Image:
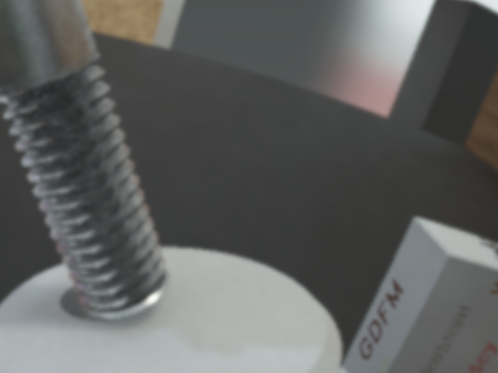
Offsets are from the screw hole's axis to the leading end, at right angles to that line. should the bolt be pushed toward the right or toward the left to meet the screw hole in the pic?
toward the left
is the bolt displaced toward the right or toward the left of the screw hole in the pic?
toward the right
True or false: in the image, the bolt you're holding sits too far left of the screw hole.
False
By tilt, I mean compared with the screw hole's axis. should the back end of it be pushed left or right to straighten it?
right
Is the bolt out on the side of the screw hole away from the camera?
No
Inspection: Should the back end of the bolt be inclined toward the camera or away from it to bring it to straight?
The back end should be inclined 3° away from the camera.
